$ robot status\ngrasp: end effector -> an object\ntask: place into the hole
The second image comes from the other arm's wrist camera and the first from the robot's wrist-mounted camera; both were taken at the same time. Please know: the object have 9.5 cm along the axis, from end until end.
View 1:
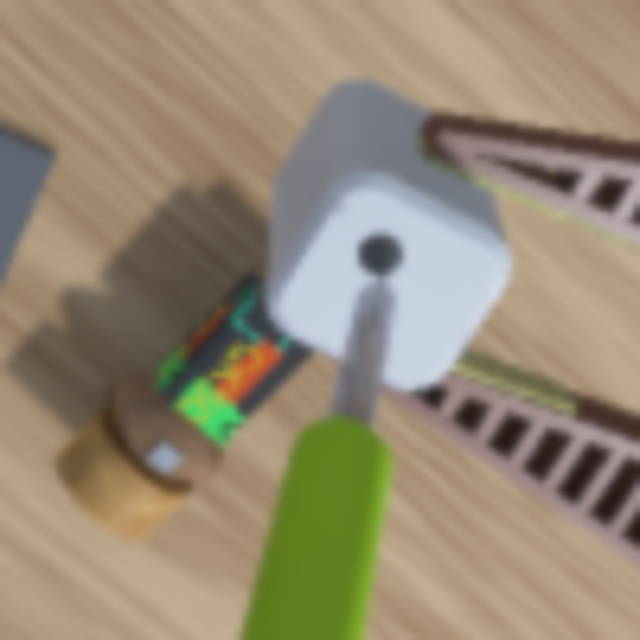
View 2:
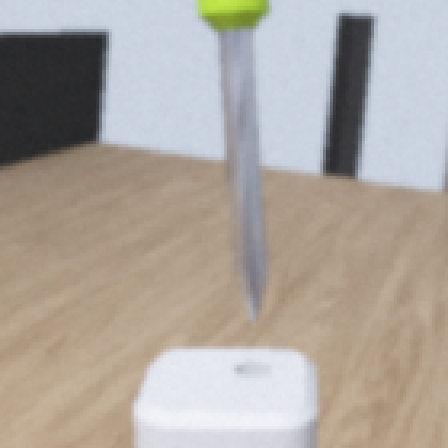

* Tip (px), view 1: (382, 277)
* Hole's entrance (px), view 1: (380, 255)
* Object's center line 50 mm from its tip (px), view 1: (322, 545)
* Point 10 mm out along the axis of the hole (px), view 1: (384, 296)
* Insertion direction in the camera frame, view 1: [-0.04, -0.31, 0.95]
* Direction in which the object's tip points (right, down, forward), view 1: [0.09, -0.31, 0.95]
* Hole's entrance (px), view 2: (253, 369)
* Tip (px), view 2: (254, 322)
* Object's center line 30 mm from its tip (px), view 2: (237, 73)
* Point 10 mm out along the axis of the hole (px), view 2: (252, 292)
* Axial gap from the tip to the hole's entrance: 6 mm
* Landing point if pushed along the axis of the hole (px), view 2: (255, 368)
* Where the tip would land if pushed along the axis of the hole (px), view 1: (380, 252)
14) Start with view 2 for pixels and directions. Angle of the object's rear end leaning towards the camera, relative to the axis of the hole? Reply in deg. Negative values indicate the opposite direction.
-6.7
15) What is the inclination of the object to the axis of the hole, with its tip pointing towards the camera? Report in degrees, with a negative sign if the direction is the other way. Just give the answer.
6.7
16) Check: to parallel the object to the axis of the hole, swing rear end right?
Yes
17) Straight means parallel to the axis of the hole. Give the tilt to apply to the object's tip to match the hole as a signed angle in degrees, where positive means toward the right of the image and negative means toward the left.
-3.5°
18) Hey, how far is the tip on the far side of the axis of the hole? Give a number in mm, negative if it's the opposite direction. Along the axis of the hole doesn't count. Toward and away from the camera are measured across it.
0
